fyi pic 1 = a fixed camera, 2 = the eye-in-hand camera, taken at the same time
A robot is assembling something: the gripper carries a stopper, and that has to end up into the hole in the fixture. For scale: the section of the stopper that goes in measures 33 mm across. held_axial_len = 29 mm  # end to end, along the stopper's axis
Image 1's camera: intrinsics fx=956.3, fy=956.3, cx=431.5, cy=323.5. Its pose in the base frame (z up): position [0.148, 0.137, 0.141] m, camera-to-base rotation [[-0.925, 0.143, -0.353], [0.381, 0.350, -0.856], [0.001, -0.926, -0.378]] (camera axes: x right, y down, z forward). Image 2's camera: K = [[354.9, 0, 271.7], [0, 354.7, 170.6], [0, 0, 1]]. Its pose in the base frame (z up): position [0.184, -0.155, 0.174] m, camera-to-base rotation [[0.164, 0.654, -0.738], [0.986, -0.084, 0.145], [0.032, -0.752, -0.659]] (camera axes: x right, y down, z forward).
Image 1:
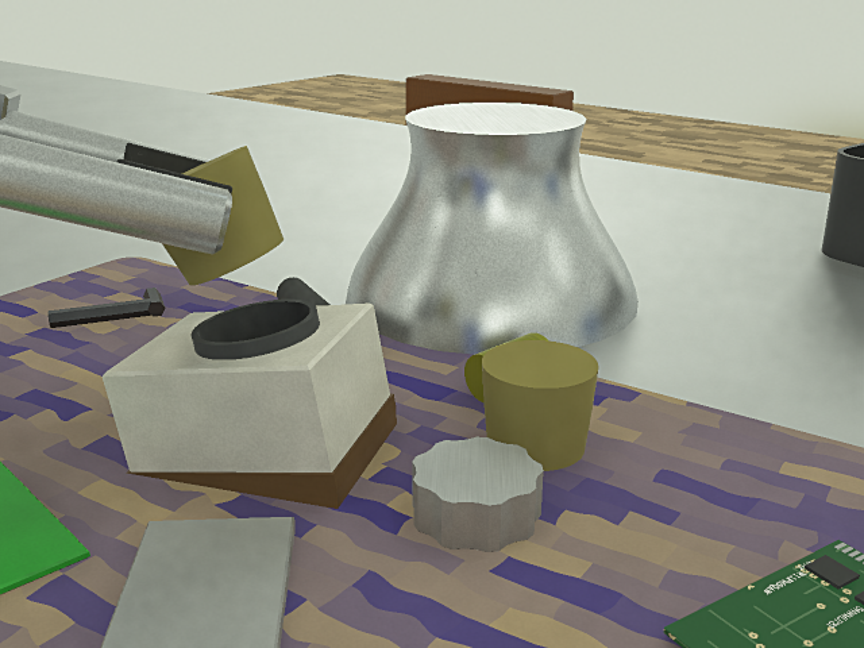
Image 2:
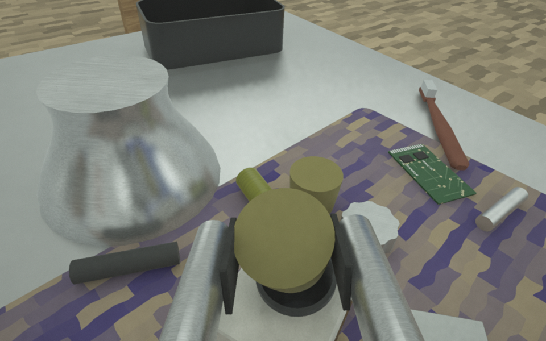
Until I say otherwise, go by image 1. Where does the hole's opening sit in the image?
[254, 320]
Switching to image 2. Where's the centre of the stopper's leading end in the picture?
[290, 254]
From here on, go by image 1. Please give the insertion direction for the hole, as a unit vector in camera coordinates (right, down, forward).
[0.15, 0.93, 0.33]
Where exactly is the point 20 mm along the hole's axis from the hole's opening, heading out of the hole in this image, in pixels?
[239, 256]
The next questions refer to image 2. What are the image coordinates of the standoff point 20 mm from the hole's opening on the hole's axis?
[296, 249]
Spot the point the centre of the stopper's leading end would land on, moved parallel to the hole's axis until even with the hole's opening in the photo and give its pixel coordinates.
[290, 273]
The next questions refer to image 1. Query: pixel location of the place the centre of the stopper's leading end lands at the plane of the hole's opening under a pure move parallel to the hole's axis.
[250, 319]
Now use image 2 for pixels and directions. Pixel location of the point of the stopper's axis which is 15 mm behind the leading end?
[286, 245]
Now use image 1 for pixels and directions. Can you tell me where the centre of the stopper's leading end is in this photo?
[236, 261]
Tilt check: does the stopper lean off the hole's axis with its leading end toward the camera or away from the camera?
Toward
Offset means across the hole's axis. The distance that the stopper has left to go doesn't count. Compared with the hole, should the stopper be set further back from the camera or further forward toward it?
Further forward
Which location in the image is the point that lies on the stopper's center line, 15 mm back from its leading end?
[212, 214]
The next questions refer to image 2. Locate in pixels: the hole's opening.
[296, 271]
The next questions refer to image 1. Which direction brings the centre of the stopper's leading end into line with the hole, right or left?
Right
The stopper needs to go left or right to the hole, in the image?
Right
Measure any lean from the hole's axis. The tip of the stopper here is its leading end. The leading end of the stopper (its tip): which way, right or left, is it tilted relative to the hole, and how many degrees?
Right, 14°
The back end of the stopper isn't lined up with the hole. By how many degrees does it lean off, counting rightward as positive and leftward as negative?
-14°
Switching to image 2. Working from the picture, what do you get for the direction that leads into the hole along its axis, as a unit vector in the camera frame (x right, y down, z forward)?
[0.05, 0.65, 0.76]
